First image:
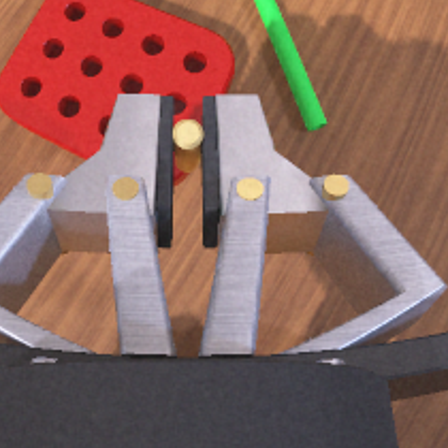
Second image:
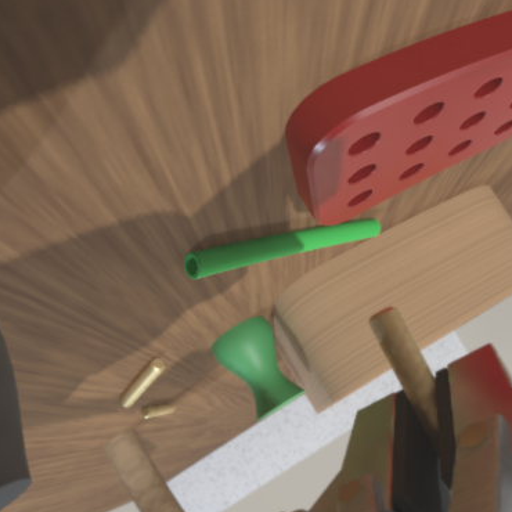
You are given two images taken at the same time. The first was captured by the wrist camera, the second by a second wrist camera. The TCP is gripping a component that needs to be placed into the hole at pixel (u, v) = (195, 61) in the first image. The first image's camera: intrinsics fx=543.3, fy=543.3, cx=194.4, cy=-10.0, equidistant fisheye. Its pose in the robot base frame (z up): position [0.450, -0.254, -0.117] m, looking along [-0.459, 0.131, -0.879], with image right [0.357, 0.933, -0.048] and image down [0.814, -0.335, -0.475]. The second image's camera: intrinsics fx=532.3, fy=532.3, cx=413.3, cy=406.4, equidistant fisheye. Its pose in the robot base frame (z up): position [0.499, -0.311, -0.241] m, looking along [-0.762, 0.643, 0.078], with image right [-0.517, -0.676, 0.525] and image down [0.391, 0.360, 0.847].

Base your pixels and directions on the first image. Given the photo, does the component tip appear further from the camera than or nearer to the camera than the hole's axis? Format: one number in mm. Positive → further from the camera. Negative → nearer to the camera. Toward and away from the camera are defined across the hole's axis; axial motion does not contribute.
-38.0
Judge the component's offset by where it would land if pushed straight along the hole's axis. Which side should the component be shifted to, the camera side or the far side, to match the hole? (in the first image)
The far side, 38.0 mm.
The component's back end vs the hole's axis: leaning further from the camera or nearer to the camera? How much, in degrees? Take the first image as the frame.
Nearer, 1°
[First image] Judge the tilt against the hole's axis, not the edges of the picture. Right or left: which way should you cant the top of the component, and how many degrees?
Left, 3 degrees
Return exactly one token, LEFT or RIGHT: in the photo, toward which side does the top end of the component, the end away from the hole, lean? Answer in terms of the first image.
RIGHT
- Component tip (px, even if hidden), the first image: (187, 161)
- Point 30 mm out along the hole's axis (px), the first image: (189, 23)
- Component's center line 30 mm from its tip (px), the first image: (187, 136)
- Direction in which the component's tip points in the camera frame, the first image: [-0.01, 0.46, 0.89]
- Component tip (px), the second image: (380, 312)
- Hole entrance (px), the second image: (360, 198)
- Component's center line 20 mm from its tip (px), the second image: (433, 410)
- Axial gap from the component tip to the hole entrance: 31.8 mm
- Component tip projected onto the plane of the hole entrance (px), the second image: (292, 172)
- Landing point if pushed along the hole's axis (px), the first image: (194, 179)
